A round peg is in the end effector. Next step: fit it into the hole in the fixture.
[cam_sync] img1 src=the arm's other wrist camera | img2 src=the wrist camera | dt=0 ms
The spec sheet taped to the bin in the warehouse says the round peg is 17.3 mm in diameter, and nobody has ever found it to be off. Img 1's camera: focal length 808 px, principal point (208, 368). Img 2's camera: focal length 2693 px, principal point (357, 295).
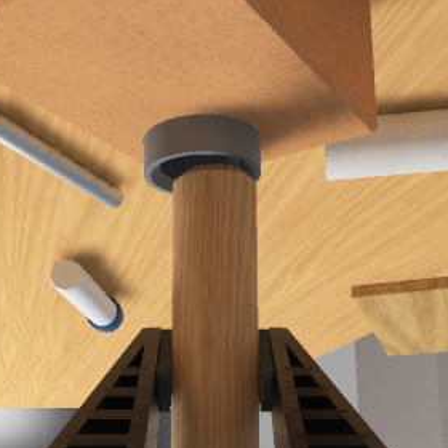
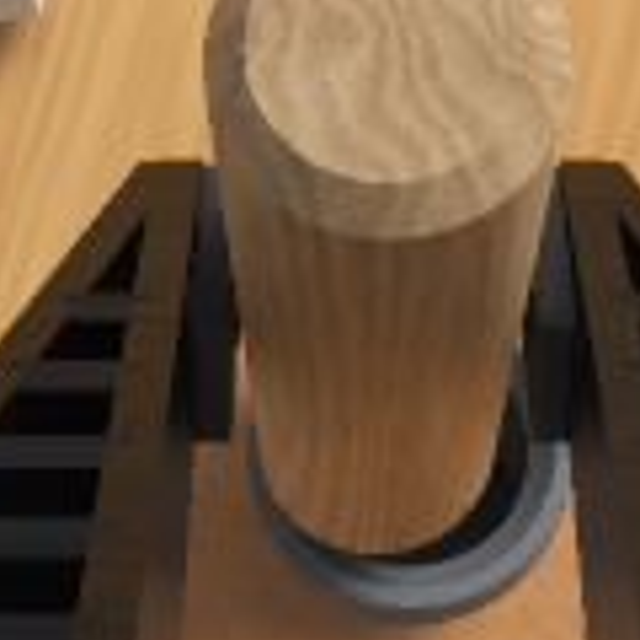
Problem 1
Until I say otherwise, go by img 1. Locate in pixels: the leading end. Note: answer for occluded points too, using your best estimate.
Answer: (214, 177)

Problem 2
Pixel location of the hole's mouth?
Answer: (202, 175)

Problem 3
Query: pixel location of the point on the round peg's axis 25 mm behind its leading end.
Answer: (215, 294)

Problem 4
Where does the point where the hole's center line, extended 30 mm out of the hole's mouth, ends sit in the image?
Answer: (206, 317)

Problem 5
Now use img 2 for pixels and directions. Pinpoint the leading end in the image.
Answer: (376, 443)

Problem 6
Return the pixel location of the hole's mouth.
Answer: (410, 443)

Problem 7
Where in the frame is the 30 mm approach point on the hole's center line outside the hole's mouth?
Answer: (408, 332)

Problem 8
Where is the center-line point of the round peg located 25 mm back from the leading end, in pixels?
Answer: (379, 353)

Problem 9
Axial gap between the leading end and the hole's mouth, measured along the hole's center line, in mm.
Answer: 0 mm

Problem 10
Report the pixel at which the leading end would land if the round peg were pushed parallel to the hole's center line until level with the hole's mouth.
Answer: (376, 444)

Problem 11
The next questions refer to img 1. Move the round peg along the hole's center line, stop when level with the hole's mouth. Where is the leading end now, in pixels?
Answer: (214, 175)

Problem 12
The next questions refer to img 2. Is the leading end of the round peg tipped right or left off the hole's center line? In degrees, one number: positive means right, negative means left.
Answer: -1

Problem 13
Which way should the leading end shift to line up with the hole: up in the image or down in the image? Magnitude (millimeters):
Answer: 0 mm
